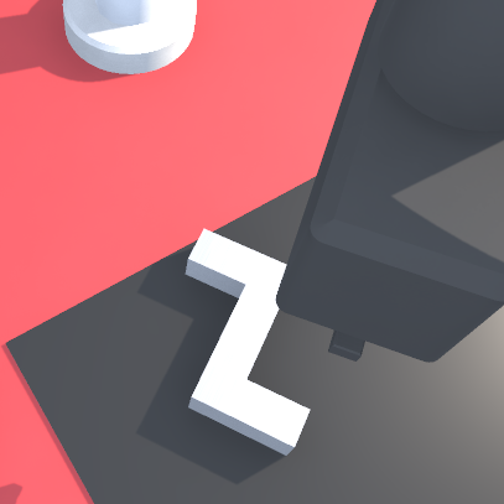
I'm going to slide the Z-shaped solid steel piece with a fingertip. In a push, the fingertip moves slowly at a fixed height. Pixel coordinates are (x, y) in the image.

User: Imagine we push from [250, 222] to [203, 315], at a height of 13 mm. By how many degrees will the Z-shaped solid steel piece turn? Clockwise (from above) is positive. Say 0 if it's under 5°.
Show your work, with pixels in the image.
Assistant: In the image, it goes mostly down.
The center of mass is at [243, 337].
The push's line passes left of the center of mass.
Pushing down, left of the center of mass, turns it counterclockwise.
Answer: -23
